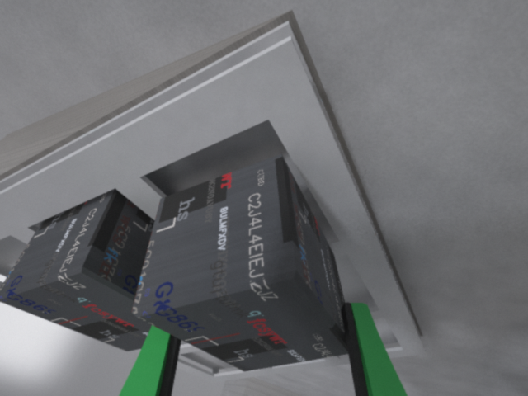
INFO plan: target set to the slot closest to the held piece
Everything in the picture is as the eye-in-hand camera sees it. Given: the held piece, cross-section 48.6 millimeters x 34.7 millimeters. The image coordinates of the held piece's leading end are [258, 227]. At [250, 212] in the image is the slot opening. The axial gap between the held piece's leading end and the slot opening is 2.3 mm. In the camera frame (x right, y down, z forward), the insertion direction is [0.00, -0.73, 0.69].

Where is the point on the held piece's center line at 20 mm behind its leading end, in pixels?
[260, 288]
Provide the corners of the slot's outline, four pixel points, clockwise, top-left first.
[139, 177], [268, 119], [339, 241], [240, 268]
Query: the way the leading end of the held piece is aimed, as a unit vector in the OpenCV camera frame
[-0.04, -0.73, 0.68]
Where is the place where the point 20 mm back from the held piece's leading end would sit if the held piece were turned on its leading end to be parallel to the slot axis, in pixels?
[256, 288]
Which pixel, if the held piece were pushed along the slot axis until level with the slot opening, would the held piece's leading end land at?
[258, 221]
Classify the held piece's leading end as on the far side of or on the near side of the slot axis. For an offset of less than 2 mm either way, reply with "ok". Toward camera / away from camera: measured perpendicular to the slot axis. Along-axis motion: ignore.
Far side
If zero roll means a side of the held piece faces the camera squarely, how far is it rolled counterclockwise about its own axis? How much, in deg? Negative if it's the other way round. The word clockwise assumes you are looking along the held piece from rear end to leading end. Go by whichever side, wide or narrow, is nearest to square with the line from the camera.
+24
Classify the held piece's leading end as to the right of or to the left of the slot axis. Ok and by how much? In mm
2 mm right
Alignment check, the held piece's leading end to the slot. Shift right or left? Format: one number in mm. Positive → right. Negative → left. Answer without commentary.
-2
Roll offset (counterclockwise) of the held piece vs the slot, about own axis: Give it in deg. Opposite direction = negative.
-3
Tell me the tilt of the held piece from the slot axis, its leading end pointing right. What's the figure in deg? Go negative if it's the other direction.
-3
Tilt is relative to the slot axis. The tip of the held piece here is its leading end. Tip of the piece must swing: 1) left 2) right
2
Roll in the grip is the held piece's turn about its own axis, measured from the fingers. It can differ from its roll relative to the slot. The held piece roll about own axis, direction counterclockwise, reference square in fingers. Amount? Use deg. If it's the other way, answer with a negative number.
+26
